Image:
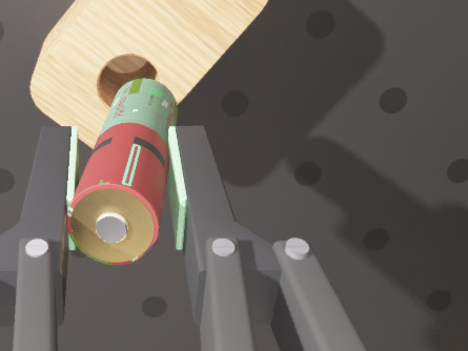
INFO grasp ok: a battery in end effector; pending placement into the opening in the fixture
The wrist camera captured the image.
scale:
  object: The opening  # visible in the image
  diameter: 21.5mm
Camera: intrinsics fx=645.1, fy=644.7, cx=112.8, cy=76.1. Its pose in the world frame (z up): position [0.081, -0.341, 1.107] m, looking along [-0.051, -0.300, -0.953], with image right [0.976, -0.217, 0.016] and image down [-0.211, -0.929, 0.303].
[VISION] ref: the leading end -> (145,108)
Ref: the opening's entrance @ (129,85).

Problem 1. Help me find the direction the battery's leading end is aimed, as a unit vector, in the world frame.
[0.17, -0.01, -0.99]
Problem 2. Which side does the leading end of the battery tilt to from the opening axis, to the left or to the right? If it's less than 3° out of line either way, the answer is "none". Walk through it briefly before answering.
Leading end at (145,108)
50 mm back along its center line: (124,182)
If it were straight, that would be at (157,178)
The difference has a component of 33.9 px to the left
At about 3.99 px/mm, that's 33.9 / 3.99 = 8.5 mm
Its rear end leans asin(8.5 / 50) = 10° that way, so its leading end points to the right
Answer: Right
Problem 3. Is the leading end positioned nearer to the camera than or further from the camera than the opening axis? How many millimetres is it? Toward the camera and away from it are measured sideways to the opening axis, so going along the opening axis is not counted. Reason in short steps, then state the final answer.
Leading end at (145,108), opening at (129,85)
Gap along the axis ≈ 16.0 mm
Pushed straight in, it lands at (142,92)
Its miss has a component of 8.9 px further from the camera
Scale that way ≈ 2.72 px/mm
Offset = 8.9 / 2.72 = 3.3 mm
Answer: Further, 3.3 mm
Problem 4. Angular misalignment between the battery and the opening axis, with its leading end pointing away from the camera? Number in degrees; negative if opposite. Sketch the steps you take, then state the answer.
Leading end at (145,108)
50 mm back along its center line: (124,182)
If it were straight, that would be at (157,178)
The difference has a component of 0.8 px further from the camera
At about 3.6 px/mm, that's 0.8 / 3.6 = 0.2 mm
Its rear end leans asin(0.2 / 50) = 0° that way
Answer: 0
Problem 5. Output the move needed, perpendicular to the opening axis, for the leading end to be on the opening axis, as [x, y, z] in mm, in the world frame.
[-3.8, 3.5, 0.0]
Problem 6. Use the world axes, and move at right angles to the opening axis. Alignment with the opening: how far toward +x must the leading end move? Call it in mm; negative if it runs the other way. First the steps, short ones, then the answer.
Move to the right ≈ -4.0 mm, along [1.00, -0.06, 0.00]
Move further from the camera ≈ -3.3 mm, along [-0.06, -1.00, 0.00]
x: -4.0 × 1.0 + -3.3 × -0.06 = -3.8 mm
Answer: -3.8
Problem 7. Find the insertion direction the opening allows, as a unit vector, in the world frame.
[0.00, 0.00, -1.00]
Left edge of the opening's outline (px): (98,90)
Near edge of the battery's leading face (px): (140,78)
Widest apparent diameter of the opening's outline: 62 px
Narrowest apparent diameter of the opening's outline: 58 px
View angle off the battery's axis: 23°
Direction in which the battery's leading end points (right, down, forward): [0.15, -0.33, 0.93]
